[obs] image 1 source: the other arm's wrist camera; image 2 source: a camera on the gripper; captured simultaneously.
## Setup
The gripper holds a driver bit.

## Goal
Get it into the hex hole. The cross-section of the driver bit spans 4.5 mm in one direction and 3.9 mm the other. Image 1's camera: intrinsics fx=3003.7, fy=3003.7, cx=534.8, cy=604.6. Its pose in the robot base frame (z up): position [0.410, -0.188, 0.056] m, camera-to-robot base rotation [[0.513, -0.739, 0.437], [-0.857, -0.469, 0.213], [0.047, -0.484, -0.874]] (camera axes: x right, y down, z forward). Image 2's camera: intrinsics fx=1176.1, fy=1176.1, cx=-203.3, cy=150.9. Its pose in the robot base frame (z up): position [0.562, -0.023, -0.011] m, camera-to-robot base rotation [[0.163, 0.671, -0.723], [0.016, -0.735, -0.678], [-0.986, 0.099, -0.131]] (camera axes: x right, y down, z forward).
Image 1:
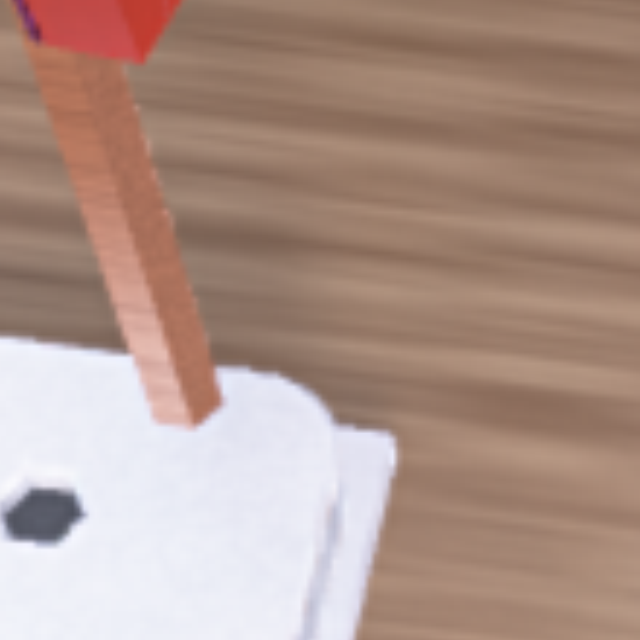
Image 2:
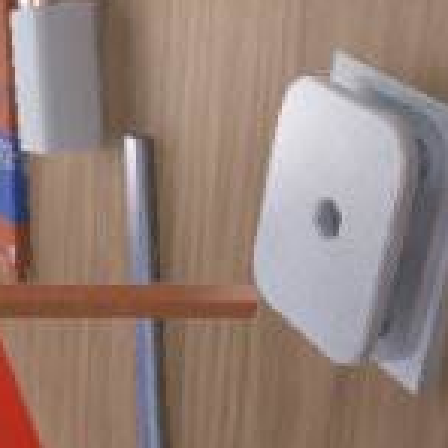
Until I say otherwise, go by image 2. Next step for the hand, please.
Swing the driver bit's back end 3° toward the bottom of the picture, pivoting on its tip. Roll it 5° anticlockwise, as seen from its back end. Shift the driver bit 9.3 mm toward the top of the picture and 2.3 mm nearer to the camera. Then slide it straight in.

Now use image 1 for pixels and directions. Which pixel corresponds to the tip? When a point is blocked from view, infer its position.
(186, 400)

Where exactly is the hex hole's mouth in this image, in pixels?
(39, 505)

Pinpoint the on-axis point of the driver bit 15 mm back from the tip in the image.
(132, 231)

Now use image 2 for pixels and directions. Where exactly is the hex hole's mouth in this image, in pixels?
(326, 219)

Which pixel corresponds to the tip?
(250, 300)

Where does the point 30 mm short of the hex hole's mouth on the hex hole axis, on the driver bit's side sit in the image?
(91, 229)

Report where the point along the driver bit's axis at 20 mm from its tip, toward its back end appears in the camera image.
(95, 300)

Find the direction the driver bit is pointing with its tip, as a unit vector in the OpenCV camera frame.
[0.98, 0.02, 0.18]

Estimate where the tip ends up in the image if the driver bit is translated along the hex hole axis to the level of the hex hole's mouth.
(322, 296)

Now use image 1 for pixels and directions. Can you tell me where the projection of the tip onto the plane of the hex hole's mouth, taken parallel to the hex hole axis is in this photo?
(207, 492)

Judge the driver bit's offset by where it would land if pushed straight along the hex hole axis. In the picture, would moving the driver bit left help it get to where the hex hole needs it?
Yes

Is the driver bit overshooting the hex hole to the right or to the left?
right
